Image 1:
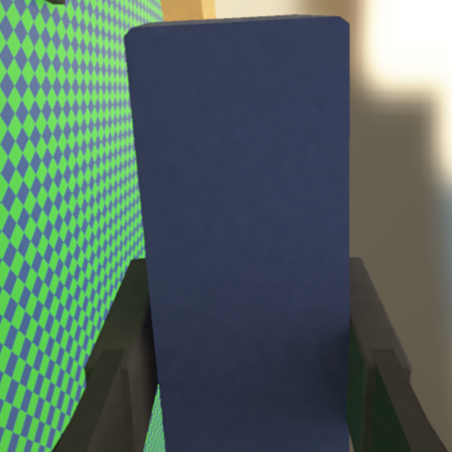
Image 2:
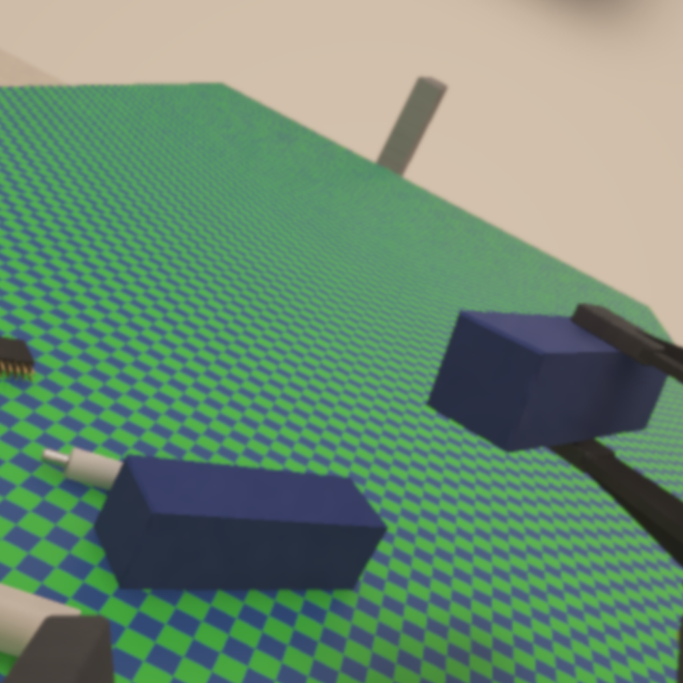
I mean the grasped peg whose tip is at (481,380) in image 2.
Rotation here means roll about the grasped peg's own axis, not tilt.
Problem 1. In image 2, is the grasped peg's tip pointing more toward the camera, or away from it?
Toward
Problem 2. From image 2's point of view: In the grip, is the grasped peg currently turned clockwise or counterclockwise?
Counterclockwise
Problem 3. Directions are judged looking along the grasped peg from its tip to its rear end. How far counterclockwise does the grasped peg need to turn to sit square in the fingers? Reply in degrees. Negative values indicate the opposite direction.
-6
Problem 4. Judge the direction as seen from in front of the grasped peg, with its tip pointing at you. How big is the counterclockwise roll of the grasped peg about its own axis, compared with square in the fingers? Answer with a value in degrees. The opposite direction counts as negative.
6
